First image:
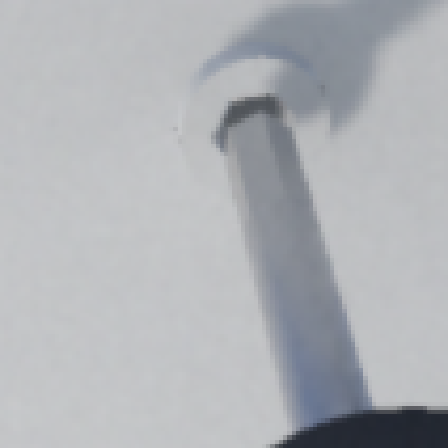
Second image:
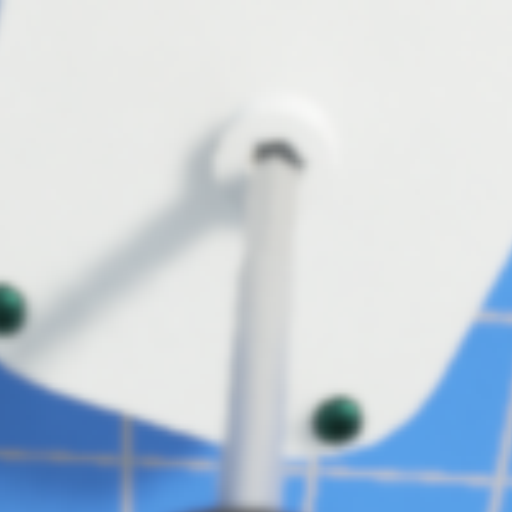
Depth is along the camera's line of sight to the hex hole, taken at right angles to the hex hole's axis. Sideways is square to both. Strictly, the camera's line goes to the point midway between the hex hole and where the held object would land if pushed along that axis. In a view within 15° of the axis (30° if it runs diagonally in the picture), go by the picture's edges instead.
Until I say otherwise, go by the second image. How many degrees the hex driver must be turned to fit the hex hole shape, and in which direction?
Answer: 18° clockwise
